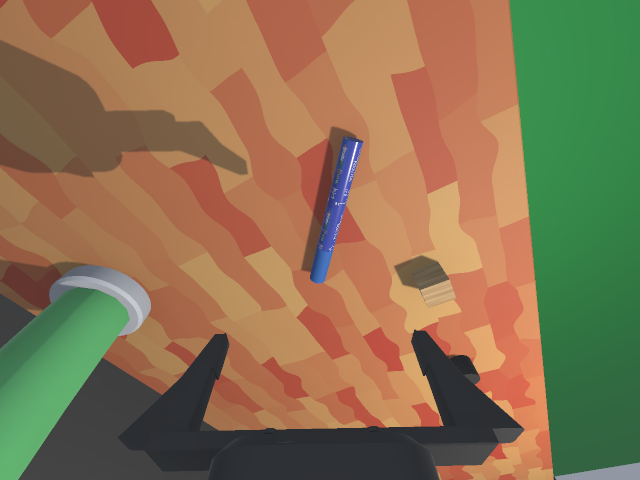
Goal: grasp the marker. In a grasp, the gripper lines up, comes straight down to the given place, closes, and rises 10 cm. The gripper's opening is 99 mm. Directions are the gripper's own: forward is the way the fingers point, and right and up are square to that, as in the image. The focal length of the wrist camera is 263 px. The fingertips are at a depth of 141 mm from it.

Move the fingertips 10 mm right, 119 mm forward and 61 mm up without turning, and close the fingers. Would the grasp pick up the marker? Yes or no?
Yes
